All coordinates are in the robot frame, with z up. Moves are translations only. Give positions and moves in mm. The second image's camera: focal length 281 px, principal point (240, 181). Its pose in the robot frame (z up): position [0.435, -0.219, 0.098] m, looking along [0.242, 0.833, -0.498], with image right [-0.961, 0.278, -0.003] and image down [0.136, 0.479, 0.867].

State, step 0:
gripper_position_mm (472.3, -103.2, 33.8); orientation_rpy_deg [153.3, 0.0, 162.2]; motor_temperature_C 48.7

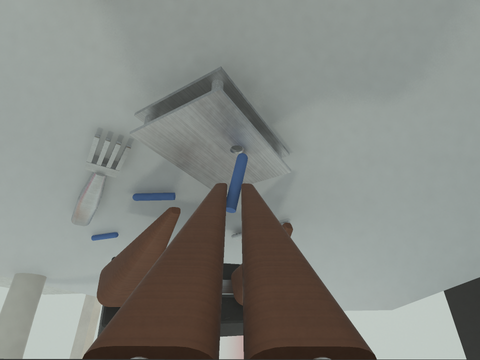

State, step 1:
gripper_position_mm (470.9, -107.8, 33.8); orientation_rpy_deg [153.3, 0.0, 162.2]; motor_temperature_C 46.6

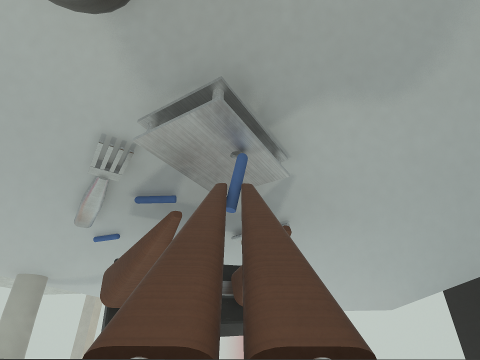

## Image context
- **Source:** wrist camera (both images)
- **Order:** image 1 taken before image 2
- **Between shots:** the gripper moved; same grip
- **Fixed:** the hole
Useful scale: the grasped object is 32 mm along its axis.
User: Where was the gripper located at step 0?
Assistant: (472.3, -103.2, 33.8)
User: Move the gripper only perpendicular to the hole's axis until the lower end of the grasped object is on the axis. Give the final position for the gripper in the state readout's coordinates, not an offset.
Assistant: (474.8, -106.4, 33.8)
